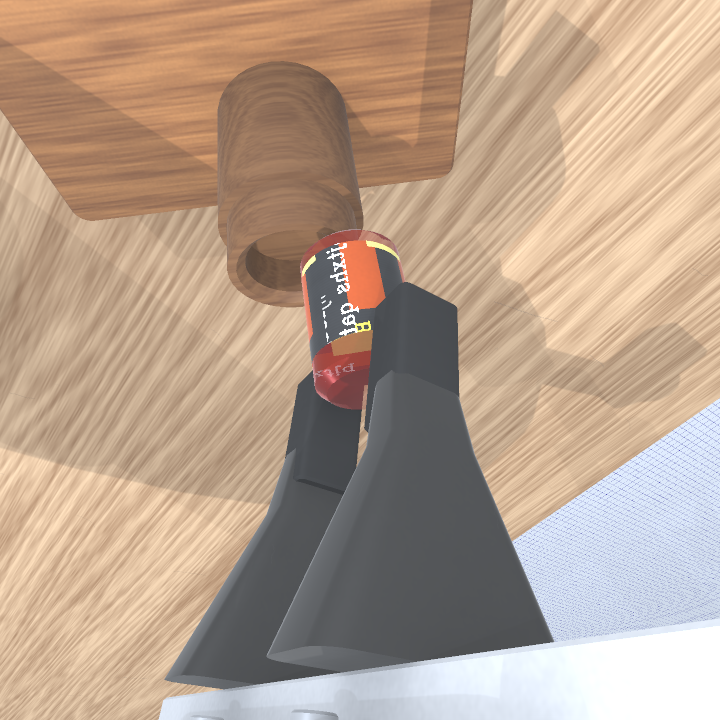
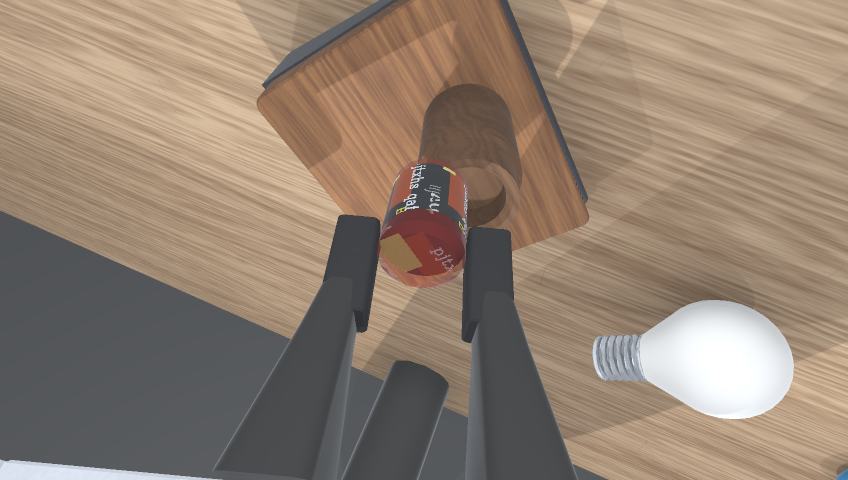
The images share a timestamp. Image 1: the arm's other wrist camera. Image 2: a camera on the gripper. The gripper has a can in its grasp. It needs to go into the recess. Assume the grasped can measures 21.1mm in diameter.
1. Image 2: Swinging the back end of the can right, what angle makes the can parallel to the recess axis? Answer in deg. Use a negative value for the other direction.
2
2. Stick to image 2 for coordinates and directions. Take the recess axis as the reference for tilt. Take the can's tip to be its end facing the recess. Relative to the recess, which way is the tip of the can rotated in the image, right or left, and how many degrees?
Right, 2 degrees
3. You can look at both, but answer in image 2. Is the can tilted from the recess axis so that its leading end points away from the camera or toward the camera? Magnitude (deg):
away, 1°
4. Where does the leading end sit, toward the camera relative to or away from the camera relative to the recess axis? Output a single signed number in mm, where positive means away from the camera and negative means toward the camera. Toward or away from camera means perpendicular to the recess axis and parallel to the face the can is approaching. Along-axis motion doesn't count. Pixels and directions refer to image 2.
-7.5
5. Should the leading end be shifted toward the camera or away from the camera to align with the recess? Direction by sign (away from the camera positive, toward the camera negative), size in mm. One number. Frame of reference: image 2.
7.5
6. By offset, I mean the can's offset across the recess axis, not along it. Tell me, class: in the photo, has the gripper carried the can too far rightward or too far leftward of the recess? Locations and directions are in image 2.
It has carried it too far leftward.
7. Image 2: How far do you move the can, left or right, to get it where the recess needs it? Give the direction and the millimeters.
11.5 mm right
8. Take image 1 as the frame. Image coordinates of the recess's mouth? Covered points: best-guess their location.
(295, 269)
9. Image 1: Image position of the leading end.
(348, 257)
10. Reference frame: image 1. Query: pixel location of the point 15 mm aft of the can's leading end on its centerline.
(359, 314)
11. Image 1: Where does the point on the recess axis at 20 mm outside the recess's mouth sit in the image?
(301, 345)
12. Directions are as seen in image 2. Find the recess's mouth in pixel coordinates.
(469, 202)
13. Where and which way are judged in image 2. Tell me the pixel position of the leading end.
(430, 187)
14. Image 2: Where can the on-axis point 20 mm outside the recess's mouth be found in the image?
(470, 245)
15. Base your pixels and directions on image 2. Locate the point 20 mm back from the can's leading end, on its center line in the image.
(424, 230)
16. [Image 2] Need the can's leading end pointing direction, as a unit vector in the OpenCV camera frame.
[0.09, -0.63, 0.77]
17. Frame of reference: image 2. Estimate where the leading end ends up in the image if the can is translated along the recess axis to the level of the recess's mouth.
(431, 180)
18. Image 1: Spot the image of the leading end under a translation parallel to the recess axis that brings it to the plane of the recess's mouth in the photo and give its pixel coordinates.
(346, 244)
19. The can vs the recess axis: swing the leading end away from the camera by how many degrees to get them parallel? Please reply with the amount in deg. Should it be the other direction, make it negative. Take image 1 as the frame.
-1
